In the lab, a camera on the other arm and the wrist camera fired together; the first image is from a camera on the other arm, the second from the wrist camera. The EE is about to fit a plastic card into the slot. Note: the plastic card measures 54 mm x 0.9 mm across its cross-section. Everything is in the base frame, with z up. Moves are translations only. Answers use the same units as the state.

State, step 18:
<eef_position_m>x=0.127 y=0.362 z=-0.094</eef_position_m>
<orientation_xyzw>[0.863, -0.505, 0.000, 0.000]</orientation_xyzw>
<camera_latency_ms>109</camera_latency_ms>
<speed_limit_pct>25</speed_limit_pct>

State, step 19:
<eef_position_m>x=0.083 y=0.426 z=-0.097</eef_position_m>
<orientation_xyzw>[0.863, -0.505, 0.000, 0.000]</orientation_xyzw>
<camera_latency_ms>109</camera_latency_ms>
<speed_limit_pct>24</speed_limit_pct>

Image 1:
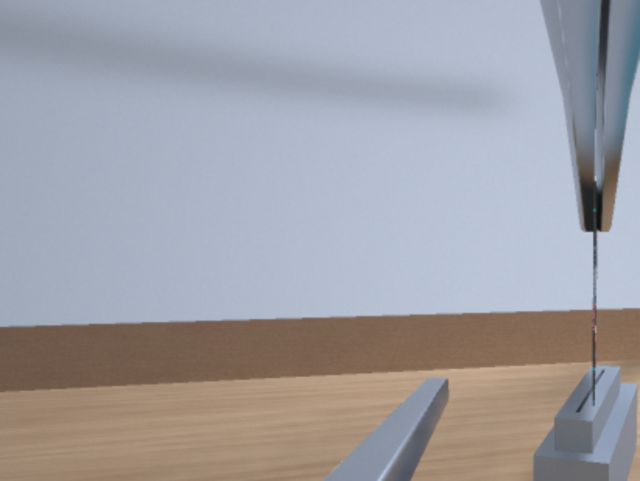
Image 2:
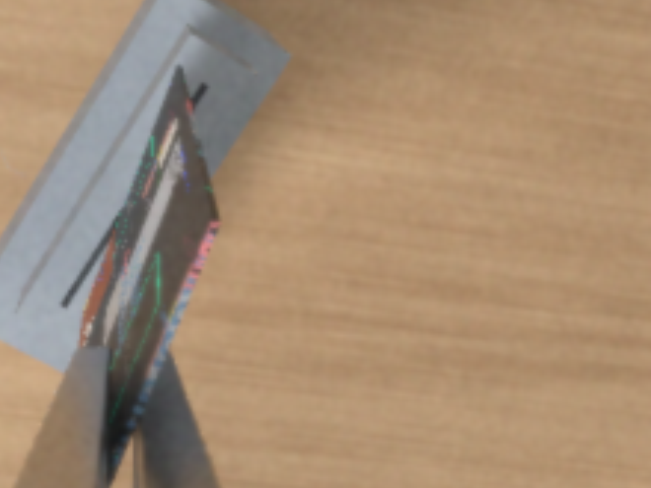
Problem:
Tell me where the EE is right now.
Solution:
x=0.083 y=0.426 z=-0.097
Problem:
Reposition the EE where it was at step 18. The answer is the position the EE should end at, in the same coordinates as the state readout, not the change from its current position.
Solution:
x=0.127 y=0.362 z=-0.094
